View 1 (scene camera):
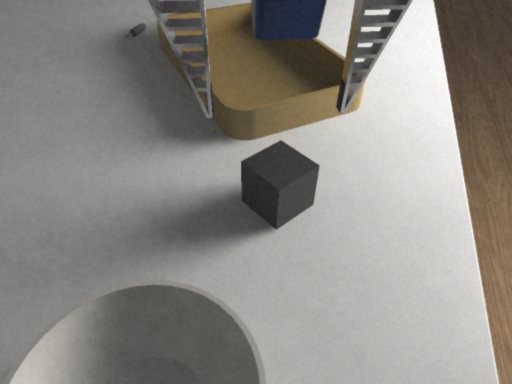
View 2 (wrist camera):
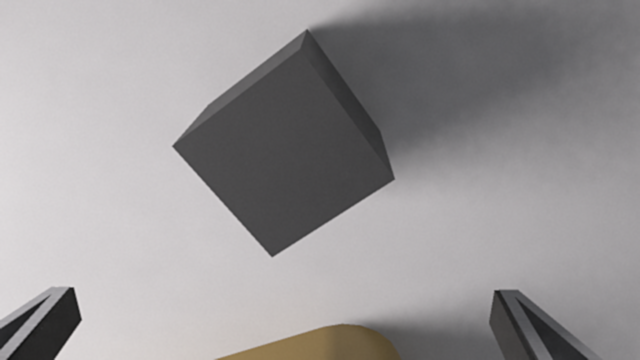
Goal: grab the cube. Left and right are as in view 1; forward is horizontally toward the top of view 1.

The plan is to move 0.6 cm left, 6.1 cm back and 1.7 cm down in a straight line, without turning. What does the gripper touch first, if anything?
Nothing
